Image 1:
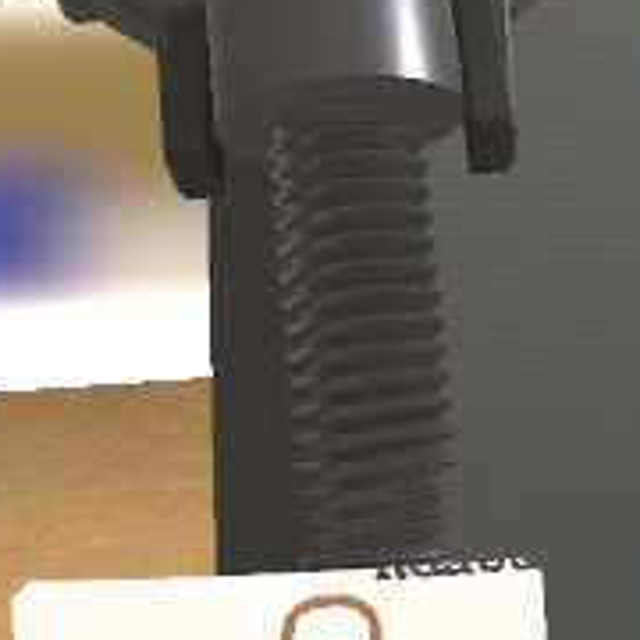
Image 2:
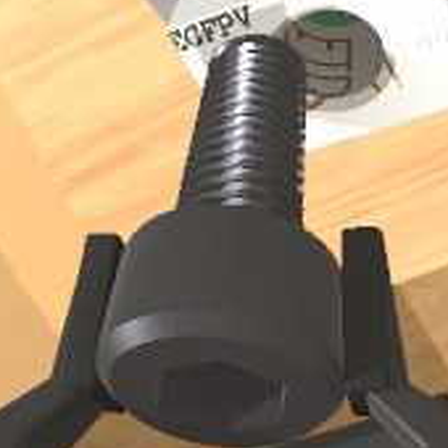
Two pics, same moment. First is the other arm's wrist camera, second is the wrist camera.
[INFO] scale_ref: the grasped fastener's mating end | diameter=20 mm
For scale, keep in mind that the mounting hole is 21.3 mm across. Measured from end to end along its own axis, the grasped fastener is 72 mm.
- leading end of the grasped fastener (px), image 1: (384, 563)
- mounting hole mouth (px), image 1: (258, 574)
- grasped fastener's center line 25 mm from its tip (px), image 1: (364, 349)
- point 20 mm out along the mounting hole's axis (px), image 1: (250, 403)
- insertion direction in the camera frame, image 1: [0.04, 0.98, -0.21]
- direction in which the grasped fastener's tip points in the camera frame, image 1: [0.08, 0.98, -0.17]
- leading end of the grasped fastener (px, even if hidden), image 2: (258, 74)
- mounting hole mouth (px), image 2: (330, 61)
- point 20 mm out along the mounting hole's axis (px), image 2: (328, 127)
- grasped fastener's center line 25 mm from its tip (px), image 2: (246, 156)
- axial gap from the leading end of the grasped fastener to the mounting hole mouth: 0.6 mm
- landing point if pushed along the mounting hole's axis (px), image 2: (258, 72)
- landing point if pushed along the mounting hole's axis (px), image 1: (384, 568)
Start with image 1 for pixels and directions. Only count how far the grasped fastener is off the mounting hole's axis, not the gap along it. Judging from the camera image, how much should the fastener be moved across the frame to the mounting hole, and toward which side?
14.5 mm toward the left
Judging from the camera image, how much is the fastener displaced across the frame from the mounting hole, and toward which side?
14.5 mm toward the right
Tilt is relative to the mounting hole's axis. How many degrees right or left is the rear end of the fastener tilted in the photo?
2° left.
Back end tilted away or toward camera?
toward
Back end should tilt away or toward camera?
away
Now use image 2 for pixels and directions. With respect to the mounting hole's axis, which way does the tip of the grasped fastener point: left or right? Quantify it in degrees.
1° left
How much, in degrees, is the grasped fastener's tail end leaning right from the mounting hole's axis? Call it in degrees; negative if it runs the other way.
+1
